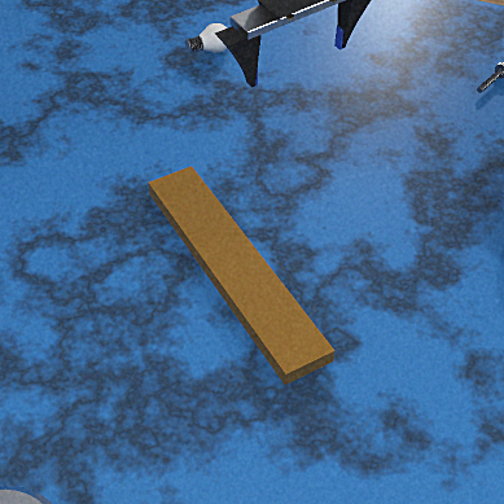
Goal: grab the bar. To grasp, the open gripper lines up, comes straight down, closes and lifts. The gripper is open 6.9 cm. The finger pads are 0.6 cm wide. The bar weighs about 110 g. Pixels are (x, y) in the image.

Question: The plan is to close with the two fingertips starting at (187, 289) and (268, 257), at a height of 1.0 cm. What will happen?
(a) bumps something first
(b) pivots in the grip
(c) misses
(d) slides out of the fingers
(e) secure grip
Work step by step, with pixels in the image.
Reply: Way in: clear.
The fingers overlap it by 0.4 cm from their tips.
Width at the pads: 3.9 cm
Once gripped, the pads press on it head-on.
Weight: about 110 g
Center of mass: (234, 265), 0.7 cm horizontally from the middle of where it's gripped
The pads can hold that.
Answer: e
